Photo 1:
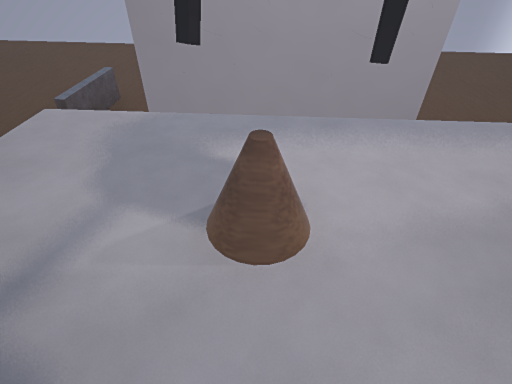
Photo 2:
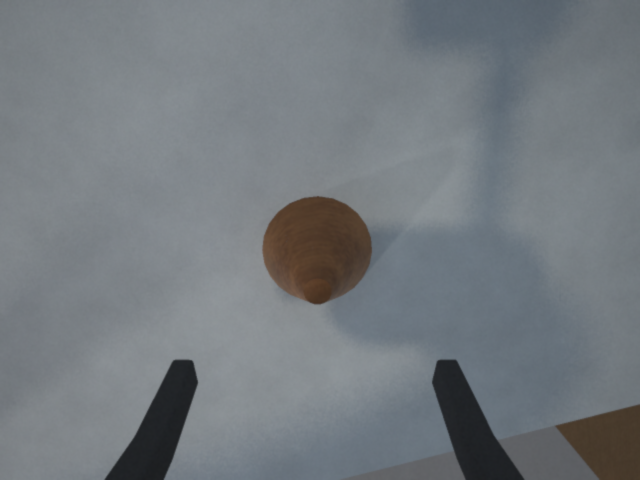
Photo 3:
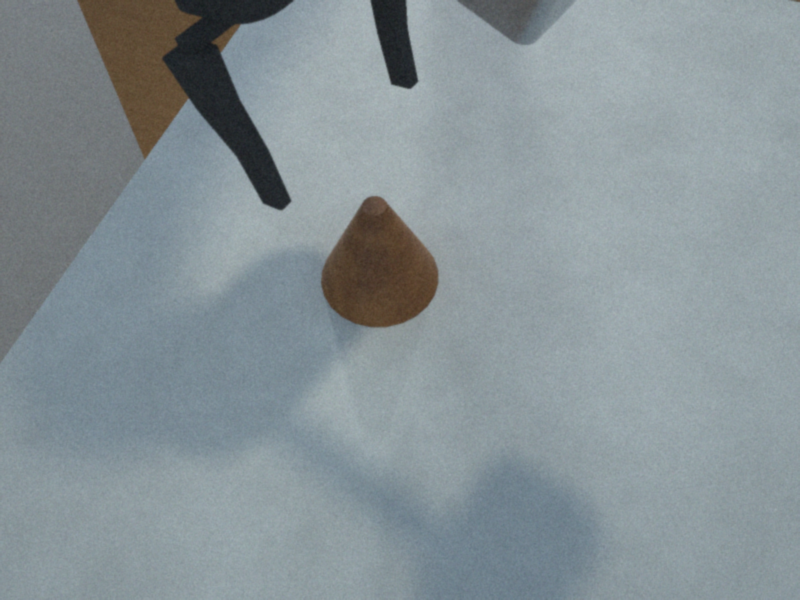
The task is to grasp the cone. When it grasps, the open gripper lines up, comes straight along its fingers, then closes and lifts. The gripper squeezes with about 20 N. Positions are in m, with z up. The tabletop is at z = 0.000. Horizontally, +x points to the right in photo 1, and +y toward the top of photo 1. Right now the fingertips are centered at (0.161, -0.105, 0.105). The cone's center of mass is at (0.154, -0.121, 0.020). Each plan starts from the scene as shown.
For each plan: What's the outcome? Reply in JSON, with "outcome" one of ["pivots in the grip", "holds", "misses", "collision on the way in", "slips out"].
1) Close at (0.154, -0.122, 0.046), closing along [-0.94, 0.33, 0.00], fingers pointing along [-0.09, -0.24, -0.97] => {"outcome": "holds"}
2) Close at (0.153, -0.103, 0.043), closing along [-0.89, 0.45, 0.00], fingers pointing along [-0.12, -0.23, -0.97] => {"outcome": "slips out"}
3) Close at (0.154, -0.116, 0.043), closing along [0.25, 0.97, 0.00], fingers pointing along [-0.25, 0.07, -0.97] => {"outcome": "holds"}
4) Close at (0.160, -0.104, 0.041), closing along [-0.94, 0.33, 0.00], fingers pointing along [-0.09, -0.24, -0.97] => {"outcome": "slips out"}
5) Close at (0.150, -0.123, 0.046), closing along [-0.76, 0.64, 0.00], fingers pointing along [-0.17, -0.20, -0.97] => {"outcome": "holds"}
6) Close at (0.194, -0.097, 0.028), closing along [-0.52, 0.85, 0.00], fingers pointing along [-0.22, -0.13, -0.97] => {"outcome": "misses"}
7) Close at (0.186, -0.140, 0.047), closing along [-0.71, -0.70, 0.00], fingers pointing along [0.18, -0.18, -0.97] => {"outcome": "misses"}
